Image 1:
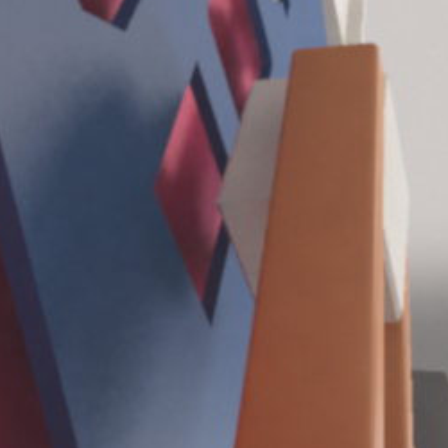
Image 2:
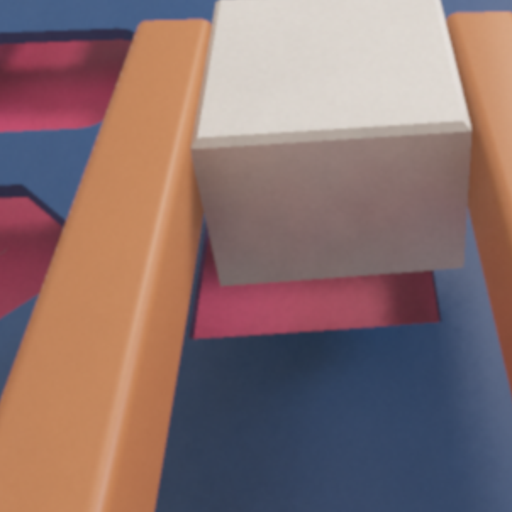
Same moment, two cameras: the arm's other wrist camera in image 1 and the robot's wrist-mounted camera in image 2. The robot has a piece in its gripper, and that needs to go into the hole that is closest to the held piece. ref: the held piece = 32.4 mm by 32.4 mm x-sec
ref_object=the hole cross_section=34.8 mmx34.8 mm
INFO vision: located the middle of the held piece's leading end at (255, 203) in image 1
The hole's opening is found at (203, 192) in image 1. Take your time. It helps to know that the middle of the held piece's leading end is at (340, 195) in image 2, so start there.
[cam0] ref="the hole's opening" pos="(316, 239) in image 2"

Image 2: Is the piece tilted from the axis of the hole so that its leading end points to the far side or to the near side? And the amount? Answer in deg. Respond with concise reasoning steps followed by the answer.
If it were straight, the piece would be seen about 47° from end-on
It's seen about 45° from end-on
Its back end leans 47 - 45 = 2° to the near side, so its leading end points to the far side
=> 2° to the far side

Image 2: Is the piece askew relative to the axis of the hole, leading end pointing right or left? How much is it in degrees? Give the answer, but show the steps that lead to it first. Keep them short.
Leading end at (340, 195)
20 mm back along its center line: (332, 90)
If it were straight, that would be at (335, 87)
The difference has a component of 3.2 px left
At about 7.42 px/mm, that's 3.2 / 7.42 = 0.4 mm
Its back end leans asin(0.4 / 20) = 1° that way, so its leading end points right
=> 1° right

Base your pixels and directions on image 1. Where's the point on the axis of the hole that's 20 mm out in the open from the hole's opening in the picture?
(312, 183)

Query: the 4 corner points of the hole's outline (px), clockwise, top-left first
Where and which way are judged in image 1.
(196, 59), (240, 194), (211, 328), (153, 188)

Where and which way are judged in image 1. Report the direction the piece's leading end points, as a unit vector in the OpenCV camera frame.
[-0.99, 0.07, 0.10]

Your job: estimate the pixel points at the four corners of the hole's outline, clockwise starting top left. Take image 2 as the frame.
(214, 171), (416, 161), (441, 322), (188, 338)

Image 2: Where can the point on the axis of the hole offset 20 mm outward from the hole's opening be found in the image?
(309, 139)

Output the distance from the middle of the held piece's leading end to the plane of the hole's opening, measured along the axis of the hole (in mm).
8.7

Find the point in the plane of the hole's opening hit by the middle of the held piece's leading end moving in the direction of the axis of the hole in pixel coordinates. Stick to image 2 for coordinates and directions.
(342, 236)

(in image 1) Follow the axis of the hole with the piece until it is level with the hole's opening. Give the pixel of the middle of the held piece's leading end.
(209, 206)

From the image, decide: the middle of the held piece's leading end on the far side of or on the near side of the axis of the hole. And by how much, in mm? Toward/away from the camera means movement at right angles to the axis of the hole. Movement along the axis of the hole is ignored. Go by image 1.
2.9 mm to the far side
